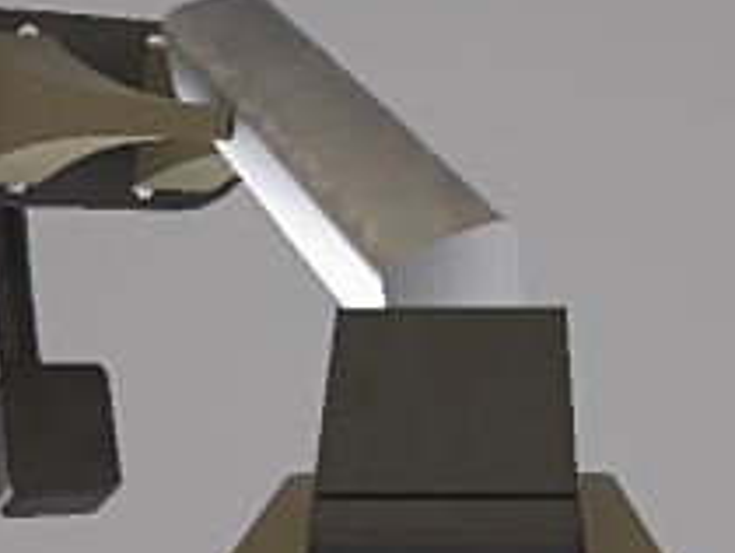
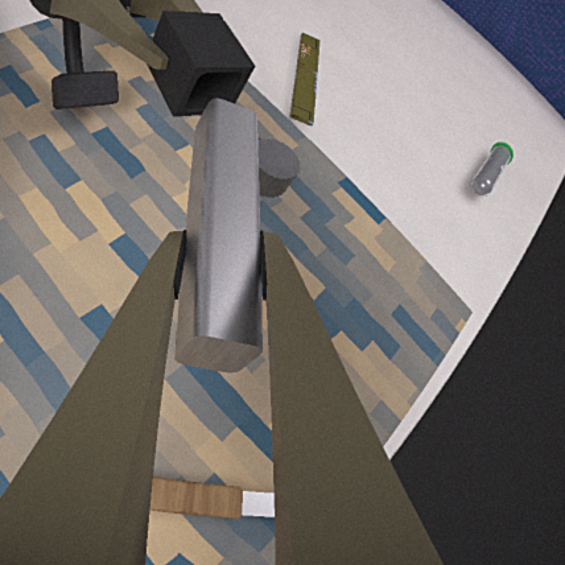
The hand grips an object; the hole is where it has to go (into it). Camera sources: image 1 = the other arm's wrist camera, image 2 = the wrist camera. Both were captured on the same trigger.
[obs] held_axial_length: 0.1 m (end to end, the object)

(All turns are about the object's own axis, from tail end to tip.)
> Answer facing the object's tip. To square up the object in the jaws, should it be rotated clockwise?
yes
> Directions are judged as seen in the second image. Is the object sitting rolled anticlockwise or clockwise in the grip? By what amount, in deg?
clockwise, 25 deg
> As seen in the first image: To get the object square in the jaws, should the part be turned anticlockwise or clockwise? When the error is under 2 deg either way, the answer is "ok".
clockwise
